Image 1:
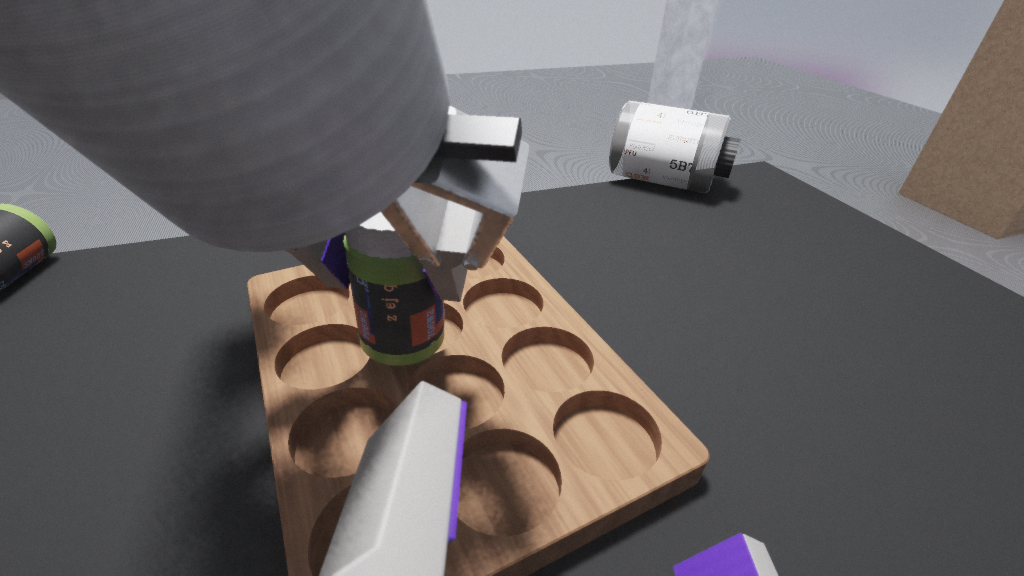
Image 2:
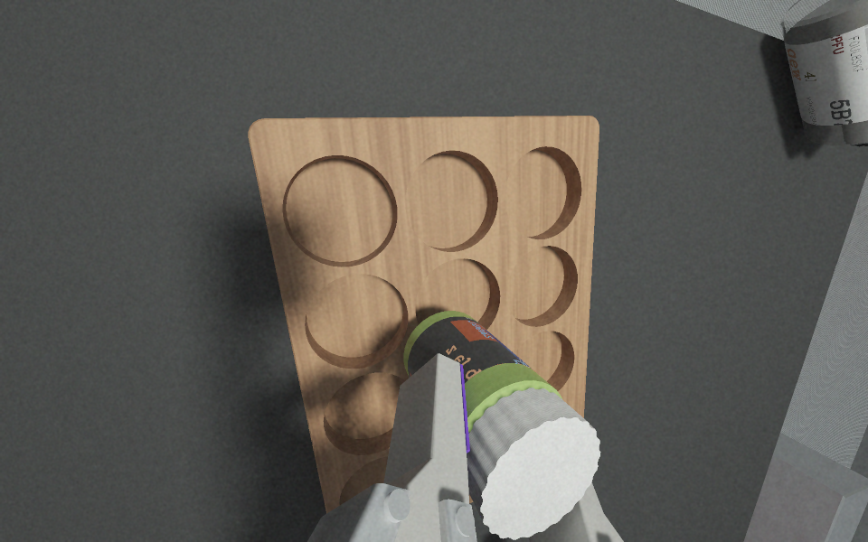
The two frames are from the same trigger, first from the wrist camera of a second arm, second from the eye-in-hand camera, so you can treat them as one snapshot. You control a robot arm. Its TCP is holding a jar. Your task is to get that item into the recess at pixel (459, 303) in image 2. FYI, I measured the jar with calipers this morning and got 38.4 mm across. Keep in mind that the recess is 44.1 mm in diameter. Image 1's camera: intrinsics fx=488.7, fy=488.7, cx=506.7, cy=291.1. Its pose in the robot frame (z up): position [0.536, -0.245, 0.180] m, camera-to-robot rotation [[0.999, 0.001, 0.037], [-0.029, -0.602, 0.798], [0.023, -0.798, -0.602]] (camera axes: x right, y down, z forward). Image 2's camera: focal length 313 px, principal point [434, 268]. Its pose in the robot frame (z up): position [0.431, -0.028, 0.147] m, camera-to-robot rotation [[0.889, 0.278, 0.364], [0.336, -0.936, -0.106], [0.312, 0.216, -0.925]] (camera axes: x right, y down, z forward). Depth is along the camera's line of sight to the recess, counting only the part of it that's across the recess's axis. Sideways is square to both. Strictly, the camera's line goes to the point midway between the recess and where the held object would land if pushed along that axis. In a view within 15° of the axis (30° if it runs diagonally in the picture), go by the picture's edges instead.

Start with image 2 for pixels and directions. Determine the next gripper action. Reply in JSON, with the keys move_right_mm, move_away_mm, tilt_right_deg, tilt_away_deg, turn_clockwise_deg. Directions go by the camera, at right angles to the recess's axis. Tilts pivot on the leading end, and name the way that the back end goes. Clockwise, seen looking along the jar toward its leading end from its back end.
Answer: {"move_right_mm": 19.8, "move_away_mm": -5.5, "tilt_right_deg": 0, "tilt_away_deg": -3, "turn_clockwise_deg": 0}
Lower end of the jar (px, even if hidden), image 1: [403, 338]
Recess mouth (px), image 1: [420, 325]
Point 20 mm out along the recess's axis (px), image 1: [416, 294]
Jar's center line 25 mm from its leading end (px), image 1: [399, 296]
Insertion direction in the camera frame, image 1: [-0.02, 0.80, 0.60]
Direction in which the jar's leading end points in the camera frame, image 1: [-0.07, 0.79, 0.62]
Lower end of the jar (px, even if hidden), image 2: [443, 348]
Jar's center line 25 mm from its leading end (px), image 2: [467, 380]
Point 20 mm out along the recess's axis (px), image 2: [477, 318]
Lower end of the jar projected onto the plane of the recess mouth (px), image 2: [436, 339]
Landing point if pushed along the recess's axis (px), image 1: [405, 353]
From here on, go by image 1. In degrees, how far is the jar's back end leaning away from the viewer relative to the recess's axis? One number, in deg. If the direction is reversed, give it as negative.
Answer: -2
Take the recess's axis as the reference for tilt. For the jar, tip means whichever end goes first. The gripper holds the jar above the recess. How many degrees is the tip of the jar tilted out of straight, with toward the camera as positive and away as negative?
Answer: -2°
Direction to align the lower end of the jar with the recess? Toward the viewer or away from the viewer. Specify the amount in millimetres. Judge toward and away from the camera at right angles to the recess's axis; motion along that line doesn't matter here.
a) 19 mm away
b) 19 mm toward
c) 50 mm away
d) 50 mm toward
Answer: a
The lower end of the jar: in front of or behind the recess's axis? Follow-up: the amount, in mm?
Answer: 19 mm in front
